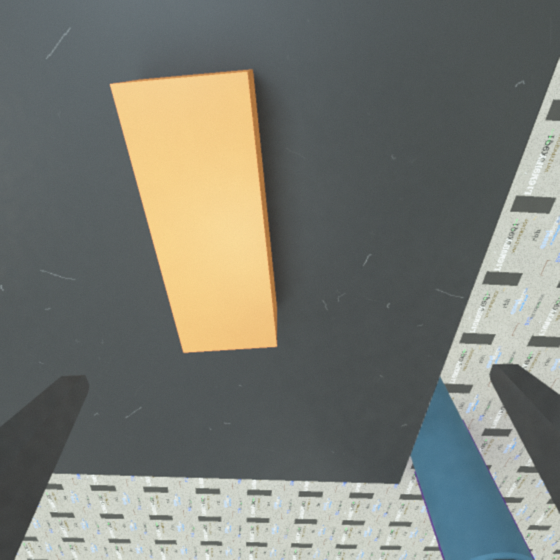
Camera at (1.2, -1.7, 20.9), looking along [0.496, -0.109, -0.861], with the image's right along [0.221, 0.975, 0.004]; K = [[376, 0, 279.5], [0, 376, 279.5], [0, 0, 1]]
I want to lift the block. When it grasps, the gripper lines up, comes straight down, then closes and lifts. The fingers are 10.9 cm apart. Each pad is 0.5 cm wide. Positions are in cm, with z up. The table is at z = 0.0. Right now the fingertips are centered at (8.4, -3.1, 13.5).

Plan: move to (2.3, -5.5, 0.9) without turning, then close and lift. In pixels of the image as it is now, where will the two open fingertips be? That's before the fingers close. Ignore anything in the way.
(94, 107) and (319, 99)

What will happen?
It's held firmly, and lifts cleanly.
